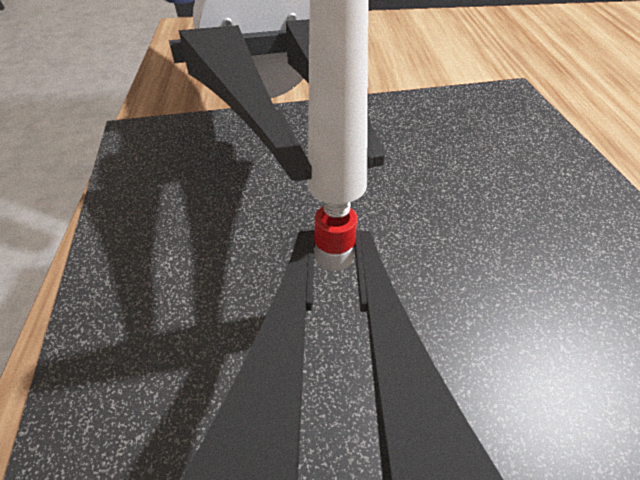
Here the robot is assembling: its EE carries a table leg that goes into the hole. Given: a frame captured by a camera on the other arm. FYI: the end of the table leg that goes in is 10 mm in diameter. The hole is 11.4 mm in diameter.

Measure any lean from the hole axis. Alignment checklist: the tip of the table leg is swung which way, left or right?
right
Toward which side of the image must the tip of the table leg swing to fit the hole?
Left
